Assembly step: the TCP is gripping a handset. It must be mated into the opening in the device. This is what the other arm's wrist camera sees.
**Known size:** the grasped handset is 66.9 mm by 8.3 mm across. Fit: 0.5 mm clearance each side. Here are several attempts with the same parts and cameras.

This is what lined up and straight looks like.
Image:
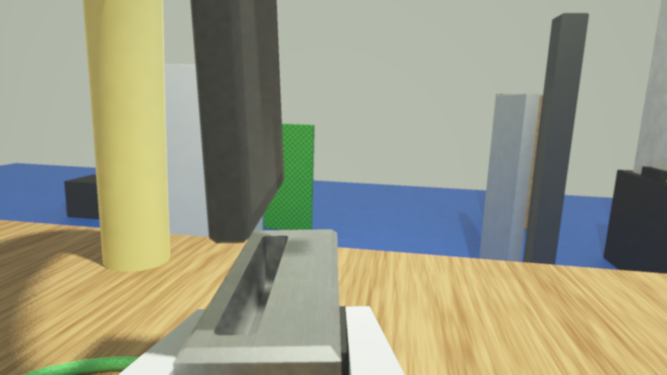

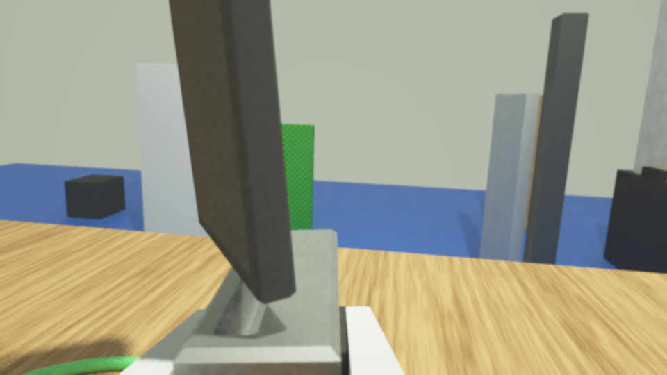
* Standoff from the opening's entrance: 7.4 mm

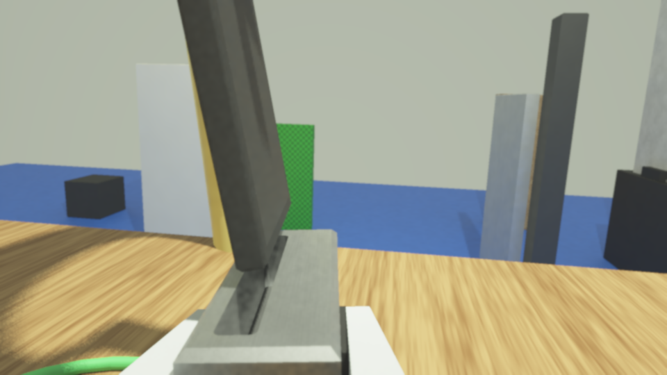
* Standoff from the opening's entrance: 4.6 mm

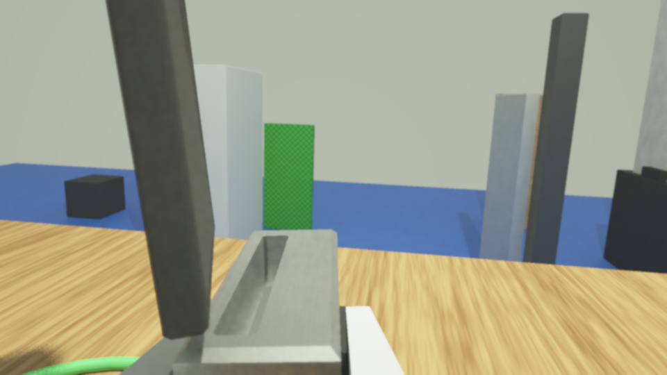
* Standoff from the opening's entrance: 5.3 mm

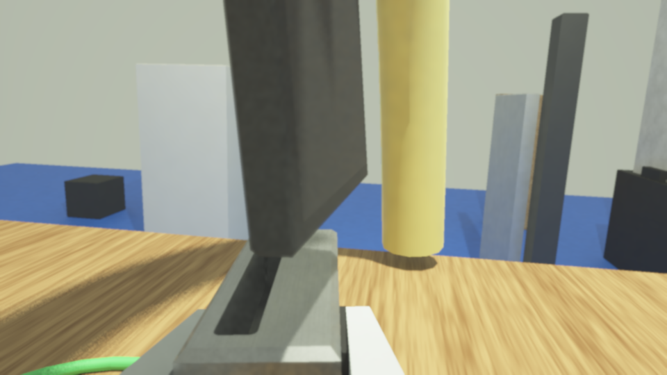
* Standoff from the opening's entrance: 23.3 mm

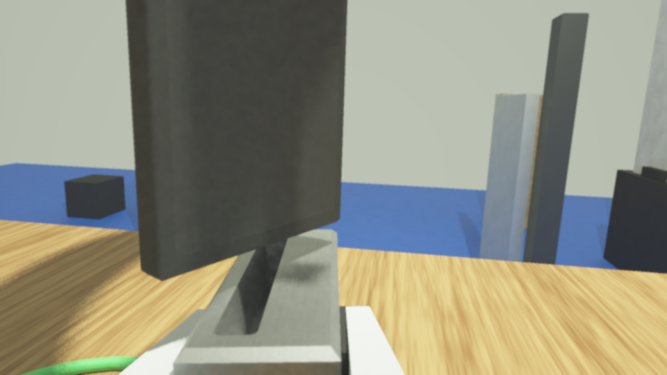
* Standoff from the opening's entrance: 8.4 mm

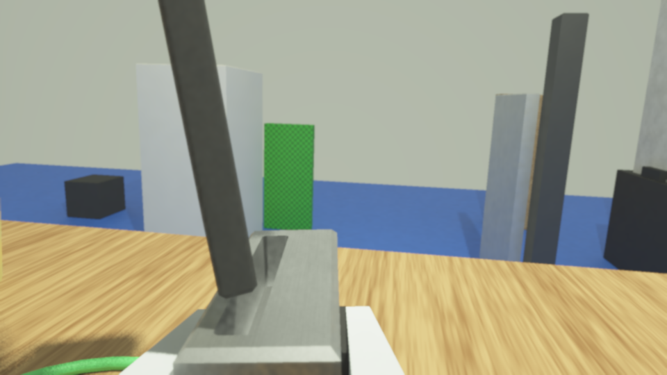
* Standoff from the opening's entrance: 5.1 mm

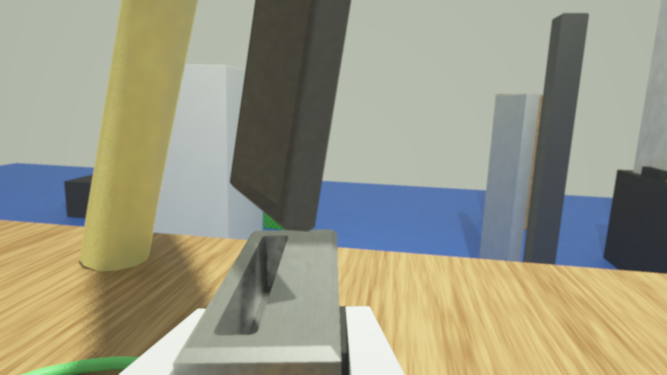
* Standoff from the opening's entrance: 17.3 mm
